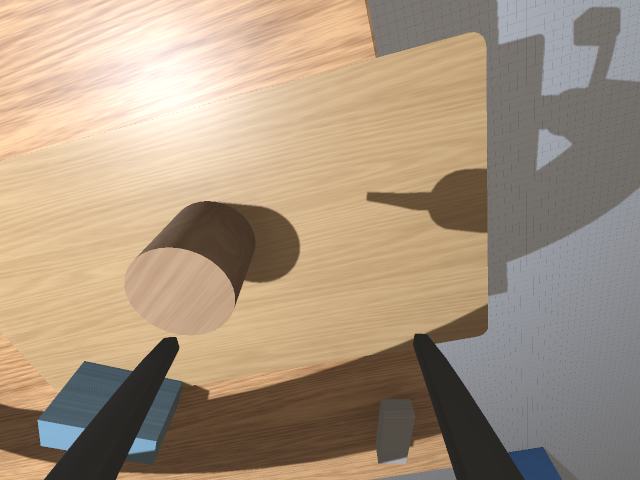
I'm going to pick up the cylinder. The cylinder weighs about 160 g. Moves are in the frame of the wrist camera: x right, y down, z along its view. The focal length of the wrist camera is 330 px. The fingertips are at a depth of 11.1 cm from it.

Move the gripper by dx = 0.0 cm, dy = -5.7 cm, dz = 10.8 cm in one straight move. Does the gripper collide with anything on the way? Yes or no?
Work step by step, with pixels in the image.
Path of the gripper's tip: (295, 340) to (307, 204)
Height above the table: 15.6 cm to 3.4 cm
Nothing is in the way.
Answer: No
